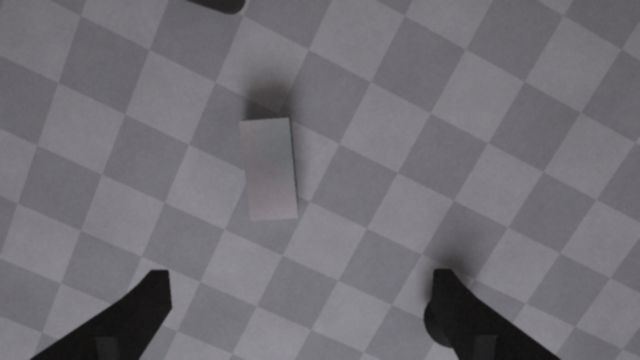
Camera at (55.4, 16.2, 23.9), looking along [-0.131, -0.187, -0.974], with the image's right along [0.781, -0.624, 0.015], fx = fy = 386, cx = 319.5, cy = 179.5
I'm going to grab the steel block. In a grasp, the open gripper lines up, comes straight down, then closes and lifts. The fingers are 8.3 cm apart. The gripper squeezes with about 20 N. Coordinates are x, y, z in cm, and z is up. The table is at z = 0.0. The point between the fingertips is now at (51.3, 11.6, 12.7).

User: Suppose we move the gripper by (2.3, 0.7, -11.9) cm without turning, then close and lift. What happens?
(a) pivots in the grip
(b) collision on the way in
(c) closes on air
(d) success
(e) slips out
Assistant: b

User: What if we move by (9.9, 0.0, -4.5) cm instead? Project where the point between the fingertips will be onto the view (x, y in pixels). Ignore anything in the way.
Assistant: (496, 90)

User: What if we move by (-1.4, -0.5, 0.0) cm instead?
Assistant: (278, 322)

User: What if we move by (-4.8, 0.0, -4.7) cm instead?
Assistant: (222, 297)
